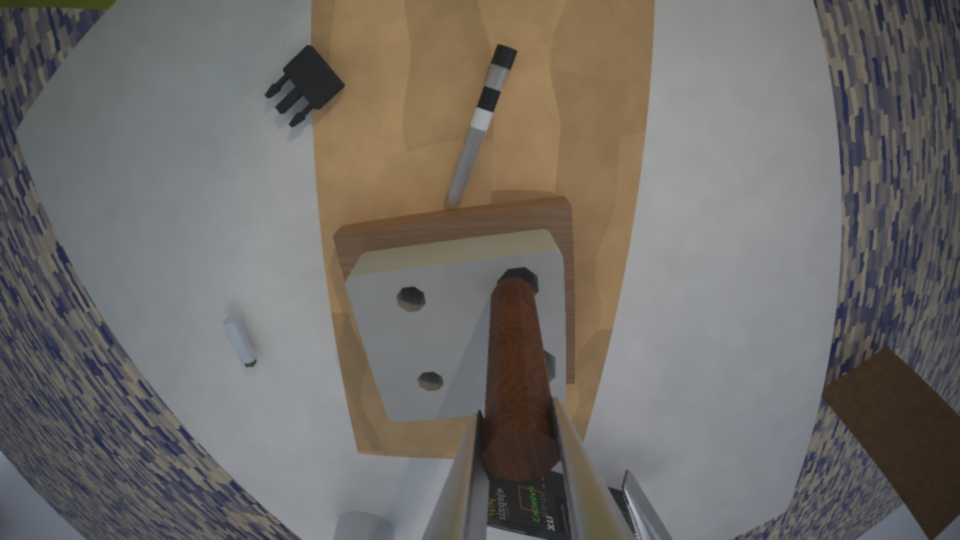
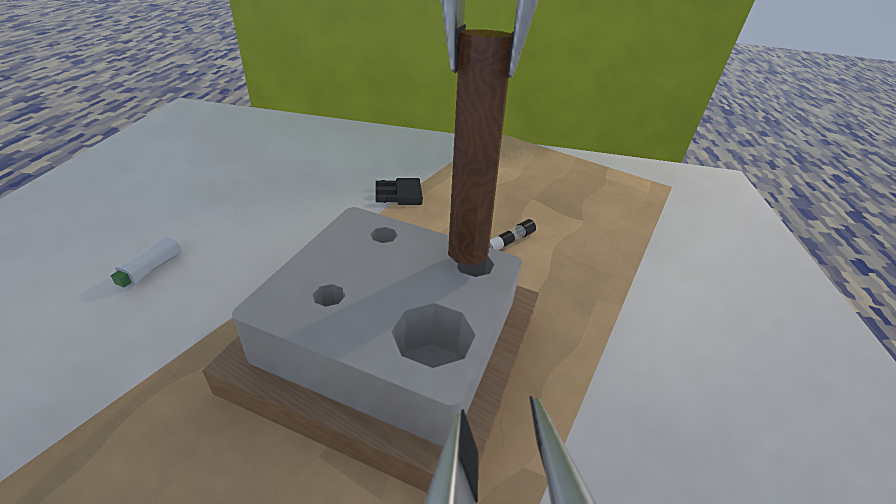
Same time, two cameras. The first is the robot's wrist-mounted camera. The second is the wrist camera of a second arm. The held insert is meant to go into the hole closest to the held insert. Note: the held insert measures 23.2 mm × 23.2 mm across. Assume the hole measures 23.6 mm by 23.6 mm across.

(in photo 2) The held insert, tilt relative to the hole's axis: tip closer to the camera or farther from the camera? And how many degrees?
closer, 5°

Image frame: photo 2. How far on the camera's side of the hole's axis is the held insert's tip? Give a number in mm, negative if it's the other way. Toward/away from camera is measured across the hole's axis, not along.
+1.1

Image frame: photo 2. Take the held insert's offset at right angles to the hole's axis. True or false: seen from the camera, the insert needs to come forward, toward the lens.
False

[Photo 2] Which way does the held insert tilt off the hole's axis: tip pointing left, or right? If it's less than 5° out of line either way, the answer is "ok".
ok

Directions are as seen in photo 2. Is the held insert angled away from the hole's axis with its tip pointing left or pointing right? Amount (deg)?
right, 3°
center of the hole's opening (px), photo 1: (518, 286)
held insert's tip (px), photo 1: (513, 297)
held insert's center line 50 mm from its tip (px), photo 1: (516, 343)
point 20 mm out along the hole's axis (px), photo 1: (522, 303)
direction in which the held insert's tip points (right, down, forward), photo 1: [0.06, -0.36, 0.93]
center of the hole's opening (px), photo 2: (474, 263)
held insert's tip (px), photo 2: (468, 253)
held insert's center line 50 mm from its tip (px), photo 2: (475, 176)
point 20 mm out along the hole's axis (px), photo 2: (477, 237)
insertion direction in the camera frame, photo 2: [-0.08, 0.77, 0.63]
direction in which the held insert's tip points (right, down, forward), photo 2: [-0.05, 0.83, 0.56]
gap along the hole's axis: 7.8 mm
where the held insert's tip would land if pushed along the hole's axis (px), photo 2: (467, 263)
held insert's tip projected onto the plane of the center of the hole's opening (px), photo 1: (511, 290)

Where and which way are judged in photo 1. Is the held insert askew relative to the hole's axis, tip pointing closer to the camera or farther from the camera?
farther

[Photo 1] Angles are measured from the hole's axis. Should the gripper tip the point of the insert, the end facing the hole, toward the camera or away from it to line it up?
Toward the camera
